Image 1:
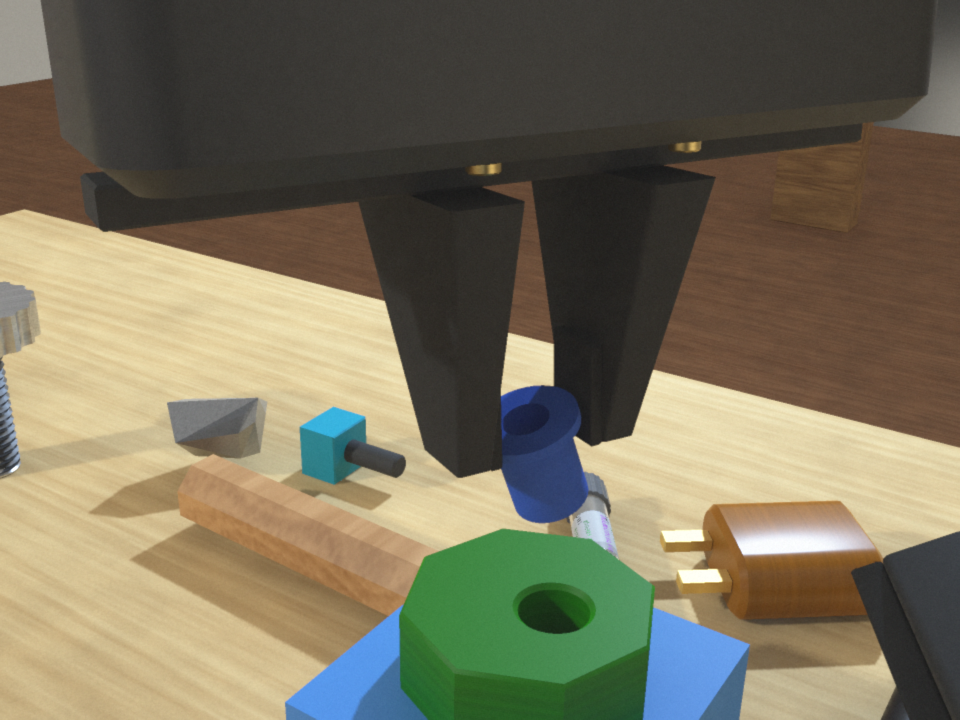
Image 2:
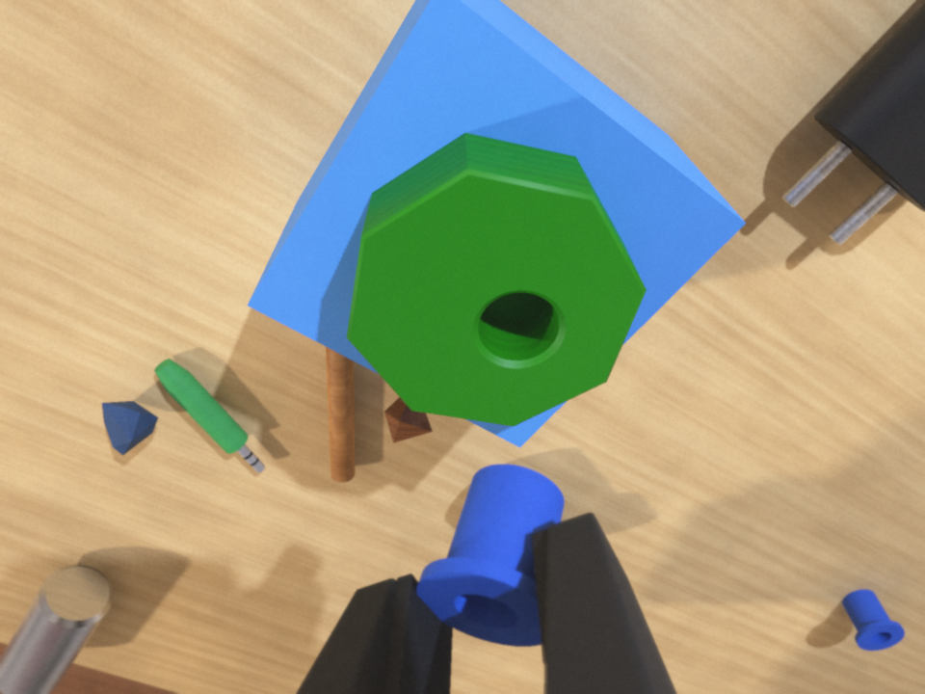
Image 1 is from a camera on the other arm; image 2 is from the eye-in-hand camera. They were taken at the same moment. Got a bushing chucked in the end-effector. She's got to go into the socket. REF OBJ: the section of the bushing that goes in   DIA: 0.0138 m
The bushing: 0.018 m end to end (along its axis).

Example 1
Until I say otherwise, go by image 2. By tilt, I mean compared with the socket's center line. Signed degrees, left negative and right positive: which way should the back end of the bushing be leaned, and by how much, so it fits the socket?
+18°

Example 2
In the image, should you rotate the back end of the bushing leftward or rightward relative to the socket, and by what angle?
Rightward, 18°

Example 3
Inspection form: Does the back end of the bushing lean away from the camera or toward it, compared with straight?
The back end leans 7° away from the camera.

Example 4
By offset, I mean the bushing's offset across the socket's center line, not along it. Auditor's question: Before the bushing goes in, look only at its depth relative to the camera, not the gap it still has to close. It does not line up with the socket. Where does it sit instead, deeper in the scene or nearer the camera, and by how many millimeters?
Deeper in the scene, 7.7 mm

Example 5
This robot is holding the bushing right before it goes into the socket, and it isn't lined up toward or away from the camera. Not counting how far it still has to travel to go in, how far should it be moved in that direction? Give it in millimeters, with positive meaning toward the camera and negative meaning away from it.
+7.7 mm
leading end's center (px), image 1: [551, 495]
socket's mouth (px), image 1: [554, 607]
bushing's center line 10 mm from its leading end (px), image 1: [537, 454]
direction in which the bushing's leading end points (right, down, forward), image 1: [0.27, 0.80, 0.54]
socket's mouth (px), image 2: [519, 330]
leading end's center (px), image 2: [517, 493]
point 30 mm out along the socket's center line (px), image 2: [537, 448]
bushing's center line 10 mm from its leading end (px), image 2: [501, 554]
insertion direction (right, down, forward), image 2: [-0.02, -0.57, 0.82]
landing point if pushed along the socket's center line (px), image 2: [503, 368]
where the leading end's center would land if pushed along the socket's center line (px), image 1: [544, 633]

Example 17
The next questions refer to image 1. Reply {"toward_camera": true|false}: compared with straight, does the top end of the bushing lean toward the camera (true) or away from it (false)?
{"toward_camera": true}

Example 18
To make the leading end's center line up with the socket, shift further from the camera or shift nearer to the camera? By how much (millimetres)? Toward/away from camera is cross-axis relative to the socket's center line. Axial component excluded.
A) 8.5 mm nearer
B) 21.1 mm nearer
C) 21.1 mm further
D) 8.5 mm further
D

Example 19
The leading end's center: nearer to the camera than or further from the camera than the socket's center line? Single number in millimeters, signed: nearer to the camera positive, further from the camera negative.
8.5

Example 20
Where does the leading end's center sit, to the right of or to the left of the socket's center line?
left

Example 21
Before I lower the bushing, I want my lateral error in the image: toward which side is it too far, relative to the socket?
The left.

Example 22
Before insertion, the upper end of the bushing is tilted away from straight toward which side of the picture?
Left

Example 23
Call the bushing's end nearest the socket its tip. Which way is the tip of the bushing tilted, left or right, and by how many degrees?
Right, 16 degrees
